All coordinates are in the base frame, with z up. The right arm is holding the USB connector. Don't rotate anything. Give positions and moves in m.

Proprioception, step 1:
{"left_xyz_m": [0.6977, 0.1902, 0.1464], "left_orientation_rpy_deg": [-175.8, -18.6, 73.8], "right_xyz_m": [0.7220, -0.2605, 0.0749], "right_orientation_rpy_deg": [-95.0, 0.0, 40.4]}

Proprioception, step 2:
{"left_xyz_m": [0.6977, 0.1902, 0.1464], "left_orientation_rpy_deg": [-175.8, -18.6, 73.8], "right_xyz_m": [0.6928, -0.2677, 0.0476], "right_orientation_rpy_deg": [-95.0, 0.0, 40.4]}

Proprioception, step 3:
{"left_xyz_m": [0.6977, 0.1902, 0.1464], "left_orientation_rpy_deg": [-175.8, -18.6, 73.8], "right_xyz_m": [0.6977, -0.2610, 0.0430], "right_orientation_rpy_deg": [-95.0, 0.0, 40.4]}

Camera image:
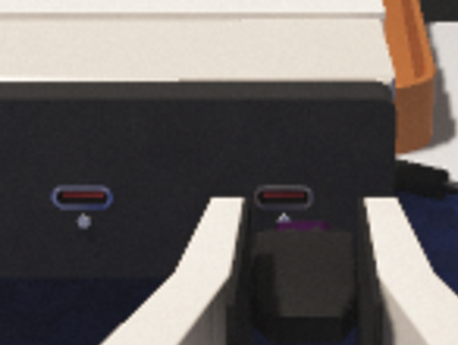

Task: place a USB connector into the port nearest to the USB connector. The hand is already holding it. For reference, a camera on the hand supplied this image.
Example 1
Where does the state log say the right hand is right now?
[0.6977, -0.2610, 0.0430]
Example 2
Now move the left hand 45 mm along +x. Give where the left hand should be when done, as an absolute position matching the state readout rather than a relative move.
[0.7427, 0.1902, 0.1464]
